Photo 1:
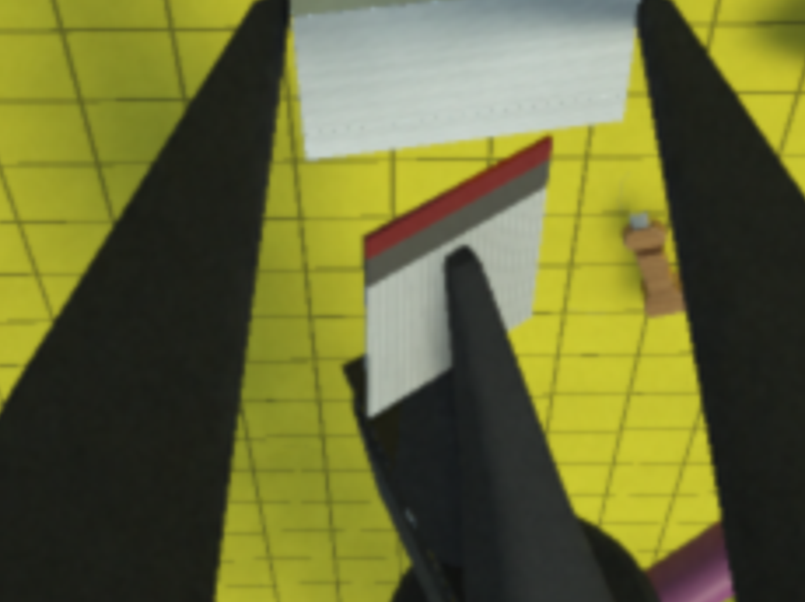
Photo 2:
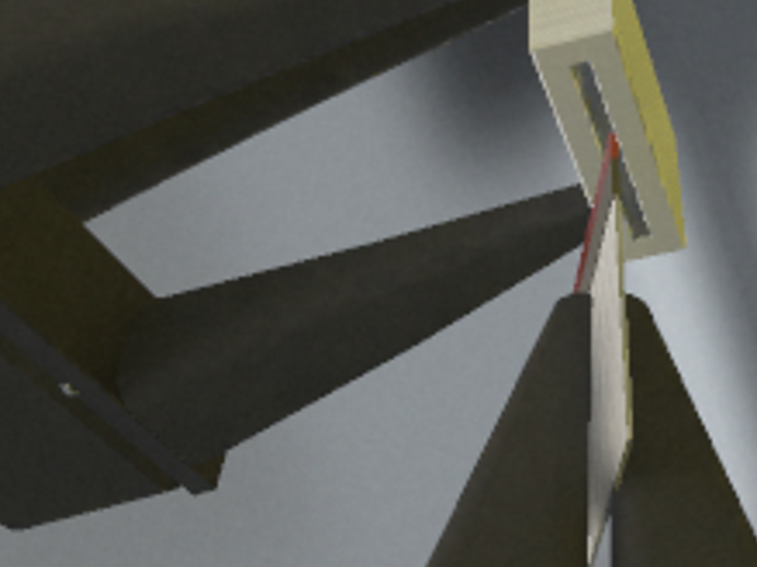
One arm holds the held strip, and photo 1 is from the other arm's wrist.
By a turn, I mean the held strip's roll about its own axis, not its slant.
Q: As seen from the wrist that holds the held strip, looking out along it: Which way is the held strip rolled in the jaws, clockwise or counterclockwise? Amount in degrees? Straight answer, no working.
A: Clockwise, 8 deg

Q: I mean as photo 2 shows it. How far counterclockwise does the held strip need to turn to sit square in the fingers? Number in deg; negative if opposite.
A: 8

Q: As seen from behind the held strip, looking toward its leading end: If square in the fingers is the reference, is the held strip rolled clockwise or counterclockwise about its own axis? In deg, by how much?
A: Clockwise, 8 deg

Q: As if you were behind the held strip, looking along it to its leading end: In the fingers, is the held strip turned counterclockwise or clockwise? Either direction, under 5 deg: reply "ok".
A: Clockwise
